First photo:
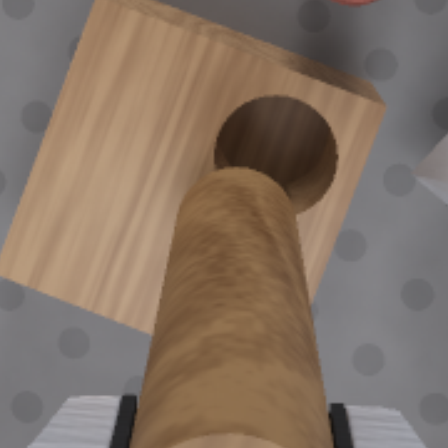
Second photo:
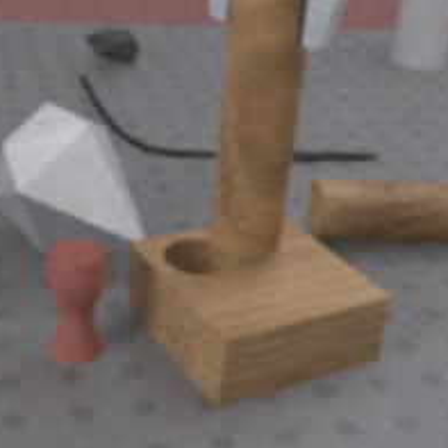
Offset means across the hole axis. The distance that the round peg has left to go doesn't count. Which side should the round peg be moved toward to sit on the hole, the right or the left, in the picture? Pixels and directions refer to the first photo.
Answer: right
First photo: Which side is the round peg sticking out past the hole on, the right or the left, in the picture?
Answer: left
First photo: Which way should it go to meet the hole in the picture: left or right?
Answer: Right
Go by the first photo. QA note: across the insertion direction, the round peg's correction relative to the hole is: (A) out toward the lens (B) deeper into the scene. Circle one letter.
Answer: A
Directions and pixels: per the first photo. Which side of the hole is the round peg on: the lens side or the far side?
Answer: the far side
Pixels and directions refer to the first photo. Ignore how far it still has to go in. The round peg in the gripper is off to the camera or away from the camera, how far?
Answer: Away from the camera, 14.4 mm.
